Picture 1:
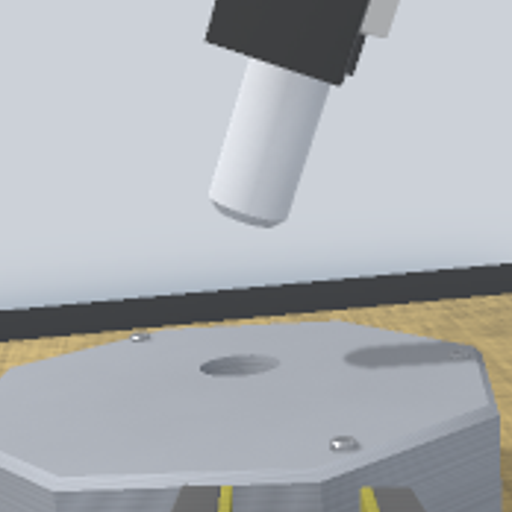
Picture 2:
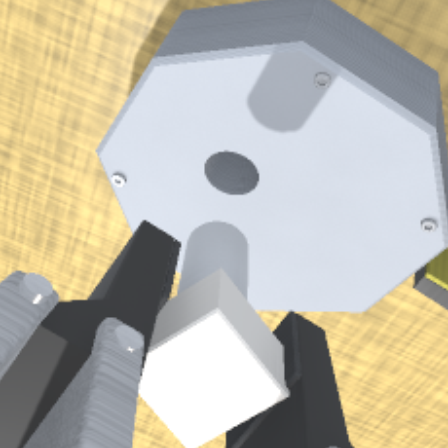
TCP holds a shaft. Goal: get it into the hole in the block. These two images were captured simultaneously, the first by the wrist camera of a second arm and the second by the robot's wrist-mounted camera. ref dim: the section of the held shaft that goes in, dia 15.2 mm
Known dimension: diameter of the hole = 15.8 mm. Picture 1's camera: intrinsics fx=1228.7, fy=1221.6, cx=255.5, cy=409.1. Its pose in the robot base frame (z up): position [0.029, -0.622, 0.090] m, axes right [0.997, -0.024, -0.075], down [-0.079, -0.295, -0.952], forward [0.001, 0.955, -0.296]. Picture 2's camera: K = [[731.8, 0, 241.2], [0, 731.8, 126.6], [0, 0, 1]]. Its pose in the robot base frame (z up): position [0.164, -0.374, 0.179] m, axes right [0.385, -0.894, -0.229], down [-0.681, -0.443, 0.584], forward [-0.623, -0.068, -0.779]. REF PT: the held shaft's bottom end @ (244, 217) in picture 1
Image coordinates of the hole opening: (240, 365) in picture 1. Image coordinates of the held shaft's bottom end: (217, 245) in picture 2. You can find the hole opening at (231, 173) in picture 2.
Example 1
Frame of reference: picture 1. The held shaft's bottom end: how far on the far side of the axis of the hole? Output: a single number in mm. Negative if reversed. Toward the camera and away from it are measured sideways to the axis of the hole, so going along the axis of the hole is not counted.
-2.8
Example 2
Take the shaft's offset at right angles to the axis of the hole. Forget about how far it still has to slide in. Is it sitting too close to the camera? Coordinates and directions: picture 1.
Yes
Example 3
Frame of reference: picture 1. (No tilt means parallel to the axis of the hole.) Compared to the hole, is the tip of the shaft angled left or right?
Left.
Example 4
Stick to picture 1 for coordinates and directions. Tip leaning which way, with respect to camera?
Away from the camera.
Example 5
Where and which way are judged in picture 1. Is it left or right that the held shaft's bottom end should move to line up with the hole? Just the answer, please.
Left
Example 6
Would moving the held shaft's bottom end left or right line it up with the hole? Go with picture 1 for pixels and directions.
Left
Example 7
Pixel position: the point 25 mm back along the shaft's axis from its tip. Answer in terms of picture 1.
(286, 85)
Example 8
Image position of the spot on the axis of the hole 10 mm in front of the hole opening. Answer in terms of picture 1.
(235, 315)
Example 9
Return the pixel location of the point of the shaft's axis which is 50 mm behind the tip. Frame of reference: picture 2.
(203, 376)
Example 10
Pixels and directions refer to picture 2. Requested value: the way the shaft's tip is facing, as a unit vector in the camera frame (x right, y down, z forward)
[0.02, -0.32, 0.95]
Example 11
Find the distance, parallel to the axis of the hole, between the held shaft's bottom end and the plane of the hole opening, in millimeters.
29.1 mm
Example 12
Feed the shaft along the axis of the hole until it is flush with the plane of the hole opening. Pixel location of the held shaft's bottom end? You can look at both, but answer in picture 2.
(244, 170)
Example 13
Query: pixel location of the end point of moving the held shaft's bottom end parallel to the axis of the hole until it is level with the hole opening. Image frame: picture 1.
(256, 367)
